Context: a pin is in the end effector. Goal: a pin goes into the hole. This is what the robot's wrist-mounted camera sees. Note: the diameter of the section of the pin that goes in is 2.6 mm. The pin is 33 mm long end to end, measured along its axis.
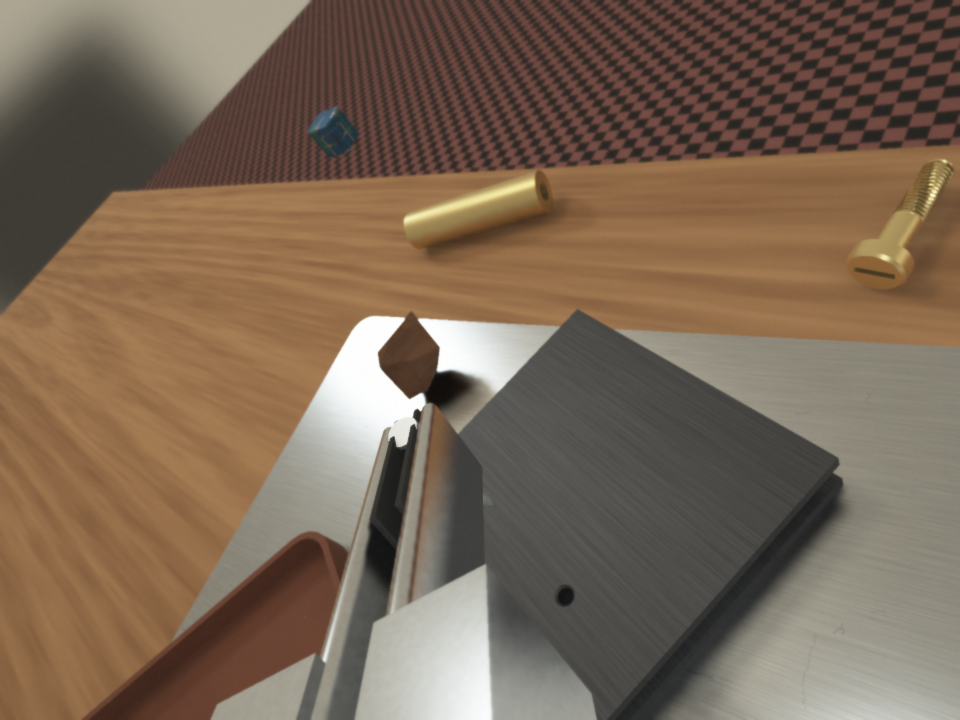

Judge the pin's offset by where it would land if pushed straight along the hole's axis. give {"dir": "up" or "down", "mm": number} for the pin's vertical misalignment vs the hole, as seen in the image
{"dir": "up", "mm": 6.1}
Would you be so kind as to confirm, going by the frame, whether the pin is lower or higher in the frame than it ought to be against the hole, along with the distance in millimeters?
Higher, 6.1 mm
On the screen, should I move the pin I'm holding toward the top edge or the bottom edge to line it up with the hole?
bottom
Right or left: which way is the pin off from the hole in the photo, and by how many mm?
Right, 2.8 mm
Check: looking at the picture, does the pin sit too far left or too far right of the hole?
Too far right
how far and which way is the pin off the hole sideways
2.8 mm right
